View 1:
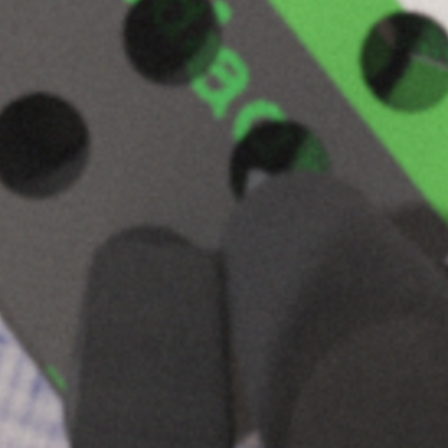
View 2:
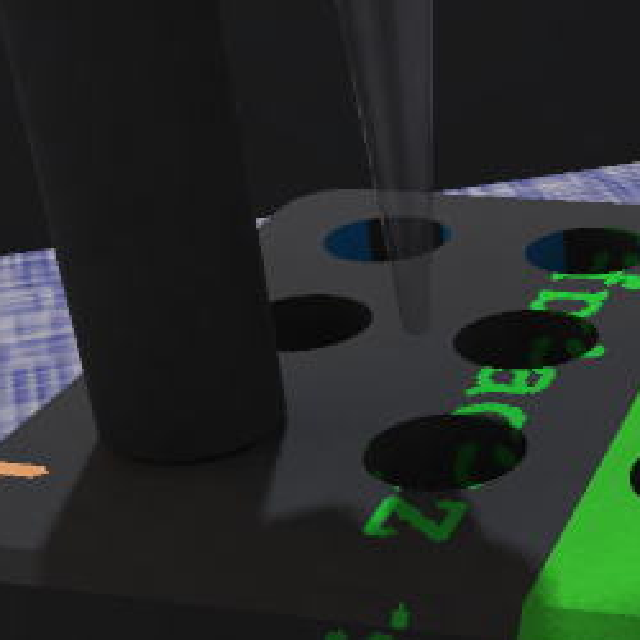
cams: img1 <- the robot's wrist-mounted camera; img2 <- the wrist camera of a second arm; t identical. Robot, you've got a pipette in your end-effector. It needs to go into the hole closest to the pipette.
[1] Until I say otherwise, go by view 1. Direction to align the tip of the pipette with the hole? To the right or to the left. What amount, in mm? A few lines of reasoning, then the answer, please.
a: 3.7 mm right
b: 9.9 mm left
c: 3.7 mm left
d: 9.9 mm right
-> Tip at (256, 178), hole at (279, 172)
Gap along the axis ≈ 9.0 mm
Pushed straight in, it lands at (250, 166)
Its miss has a component of 28.8 px to the left
Scale that way ≈ 7.76 px/mm
Offset = 28.8 / 7.76 = 3.7 mm
=> a
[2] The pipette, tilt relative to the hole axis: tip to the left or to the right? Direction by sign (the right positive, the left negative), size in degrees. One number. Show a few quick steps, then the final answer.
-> Tip at (256, 178)
50 mm back along its center line: (310, 271)
If it were straight, that would be at (306, 278)
The difference has a component of 4.1 px to the right
At about 11.84 px/mm, that's 4.1 / 11.84 = 0.3 mm
Its back end leans asin(0.3 / 50) = 0° that way
=> 0
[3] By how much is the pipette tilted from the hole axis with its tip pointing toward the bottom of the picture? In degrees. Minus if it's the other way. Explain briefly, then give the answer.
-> Tip at (256, 178)
50 mm back along its center line: (310, 271)
If it were straight, that would be at (306, 278)
The difference has a component of 6.6 px toward the top of the picture
At about 12.62 px/mm, that's 6.6 / 12.62 = 0.5 mm
Its back end leans asin(0.5 / 50) = 1° that way, so its tip points toward the bottom of the picture
=> 1
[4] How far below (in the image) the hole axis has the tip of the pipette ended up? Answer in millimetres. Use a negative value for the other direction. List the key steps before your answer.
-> Tip at (256, 178), hole at (279, 172)
Gap along the axis ≈ 9.0 mm
Pushed straight in, it lands at (250, 166)
Its miss has a component of 5.5 px toward the top of the picture
Scale that way ≈ 8.15 px/mm
Offset = 5.5 / 8.15 = 0.7 mm
=> -0.7
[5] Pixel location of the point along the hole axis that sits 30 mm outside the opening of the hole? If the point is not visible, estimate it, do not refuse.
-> (308, 218)
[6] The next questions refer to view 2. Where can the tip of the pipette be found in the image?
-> (417, 329)
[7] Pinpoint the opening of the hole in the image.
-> (445, 450)
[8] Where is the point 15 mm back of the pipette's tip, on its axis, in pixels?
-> (398, 140)
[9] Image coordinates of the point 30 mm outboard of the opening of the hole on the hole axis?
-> (404, 70)
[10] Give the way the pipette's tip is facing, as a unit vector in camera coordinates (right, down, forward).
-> [0.02, 0.83, 0.55]
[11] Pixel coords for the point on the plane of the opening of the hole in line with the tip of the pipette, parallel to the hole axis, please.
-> (428, 431)
